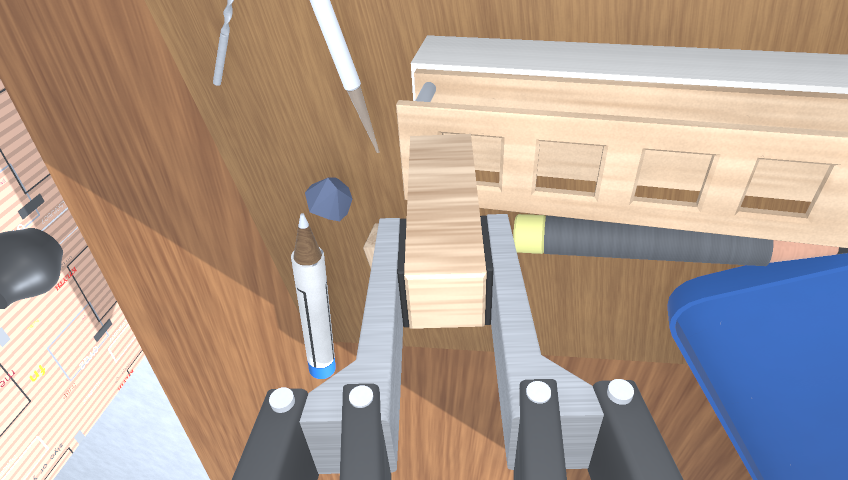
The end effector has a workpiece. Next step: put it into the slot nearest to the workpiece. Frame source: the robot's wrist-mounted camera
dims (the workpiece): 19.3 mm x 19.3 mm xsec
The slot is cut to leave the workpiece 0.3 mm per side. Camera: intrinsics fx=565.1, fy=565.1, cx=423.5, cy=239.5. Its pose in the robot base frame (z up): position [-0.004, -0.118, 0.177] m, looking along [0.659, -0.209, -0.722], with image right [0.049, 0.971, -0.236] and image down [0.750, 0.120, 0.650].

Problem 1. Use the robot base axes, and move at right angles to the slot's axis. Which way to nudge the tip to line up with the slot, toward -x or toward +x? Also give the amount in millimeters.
4.9 mm +x
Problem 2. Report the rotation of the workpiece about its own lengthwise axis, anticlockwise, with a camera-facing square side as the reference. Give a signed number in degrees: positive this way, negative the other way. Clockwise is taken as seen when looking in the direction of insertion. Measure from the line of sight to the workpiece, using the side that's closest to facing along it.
0
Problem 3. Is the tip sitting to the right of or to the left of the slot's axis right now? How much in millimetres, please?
9.7 mm left
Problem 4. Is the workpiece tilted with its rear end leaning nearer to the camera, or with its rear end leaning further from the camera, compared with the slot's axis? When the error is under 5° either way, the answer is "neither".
neither
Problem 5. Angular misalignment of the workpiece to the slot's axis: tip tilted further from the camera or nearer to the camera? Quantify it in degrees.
4° further
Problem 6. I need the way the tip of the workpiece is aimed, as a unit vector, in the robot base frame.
[0.00, -0.23, -0.97]
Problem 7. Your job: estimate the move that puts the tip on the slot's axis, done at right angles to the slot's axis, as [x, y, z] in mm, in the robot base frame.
[4.9, 8.6, 0.0]
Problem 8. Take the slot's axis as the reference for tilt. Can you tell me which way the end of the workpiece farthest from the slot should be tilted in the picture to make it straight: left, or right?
Left
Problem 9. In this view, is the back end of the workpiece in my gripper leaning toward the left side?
No
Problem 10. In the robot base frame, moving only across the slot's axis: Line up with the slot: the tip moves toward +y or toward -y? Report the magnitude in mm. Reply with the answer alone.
8.6 mm +y
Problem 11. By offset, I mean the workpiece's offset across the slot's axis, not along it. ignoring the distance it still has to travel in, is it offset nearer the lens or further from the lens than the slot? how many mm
nearer the lens, 2.2 mm
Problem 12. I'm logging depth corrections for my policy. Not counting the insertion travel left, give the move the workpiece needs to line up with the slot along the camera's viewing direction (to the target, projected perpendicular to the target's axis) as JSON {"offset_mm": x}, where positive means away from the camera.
{"offset_mm": 2.2}
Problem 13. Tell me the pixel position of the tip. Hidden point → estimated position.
[441, 159]
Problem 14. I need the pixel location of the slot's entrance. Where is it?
[470, 162]
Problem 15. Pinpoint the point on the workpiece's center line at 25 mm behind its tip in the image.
[442, 205]
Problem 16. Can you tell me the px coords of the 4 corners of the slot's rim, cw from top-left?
[441, 134], [500, 139], [498, 189], [442, 183]
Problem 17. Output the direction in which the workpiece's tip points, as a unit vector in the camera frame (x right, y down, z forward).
[0.00, -0.66, 0.75]
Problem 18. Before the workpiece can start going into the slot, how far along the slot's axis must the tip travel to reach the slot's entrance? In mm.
6.8 mm
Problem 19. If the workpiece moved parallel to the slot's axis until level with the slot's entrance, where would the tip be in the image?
[445, 148]
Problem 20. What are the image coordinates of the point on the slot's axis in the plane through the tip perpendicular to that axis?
[466, 173]
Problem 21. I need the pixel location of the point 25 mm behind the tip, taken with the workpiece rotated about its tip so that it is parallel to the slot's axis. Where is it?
[423, 204]
